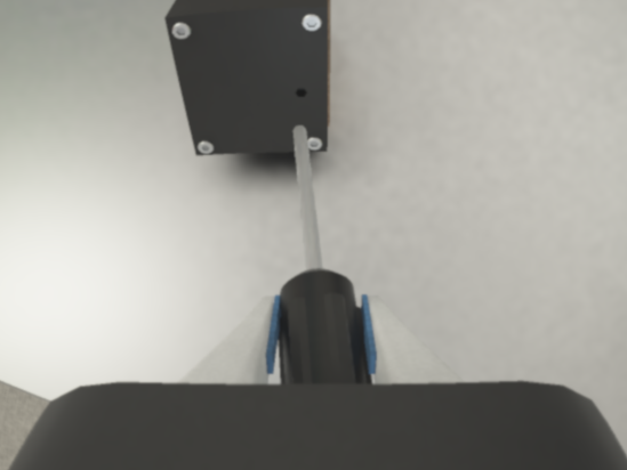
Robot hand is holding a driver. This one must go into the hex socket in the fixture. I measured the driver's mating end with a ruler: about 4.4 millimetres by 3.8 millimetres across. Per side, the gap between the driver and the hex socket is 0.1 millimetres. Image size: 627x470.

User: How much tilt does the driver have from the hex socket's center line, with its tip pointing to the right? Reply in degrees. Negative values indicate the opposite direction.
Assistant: -5.0

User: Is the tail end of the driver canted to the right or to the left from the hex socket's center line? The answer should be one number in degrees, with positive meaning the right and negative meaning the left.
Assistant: 5.0

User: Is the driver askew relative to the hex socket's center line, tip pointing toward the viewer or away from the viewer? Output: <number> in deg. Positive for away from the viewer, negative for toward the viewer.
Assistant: 0.7

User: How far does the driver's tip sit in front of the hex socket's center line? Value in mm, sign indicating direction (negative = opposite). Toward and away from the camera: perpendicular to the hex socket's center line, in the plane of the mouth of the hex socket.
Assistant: 2

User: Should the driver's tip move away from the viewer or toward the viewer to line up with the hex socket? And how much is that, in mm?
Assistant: Away, 2 mm

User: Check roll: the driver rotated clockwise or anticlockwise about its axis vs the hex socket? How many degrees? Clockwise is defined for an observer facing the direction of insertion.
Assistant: Hard to tell from this view: probably between 6.0° clockwise and 23.0° anticlockwise. I'd look again from closer, or from another side.
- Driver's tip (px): [299, 129]
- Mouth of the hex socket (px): [301, 92]
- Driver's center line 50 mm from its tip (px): [311, 238]
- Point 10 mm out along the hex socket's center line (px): [300, 106]
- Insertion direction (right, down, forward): [0.01, -0.86, 0.50]
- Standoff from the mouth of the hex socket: 28 mm
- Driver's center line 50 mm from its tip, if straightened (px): [295, 239]
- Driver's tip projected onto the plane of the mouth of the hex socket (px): [301, 87]
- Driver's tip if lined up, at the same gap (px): [299, 135]
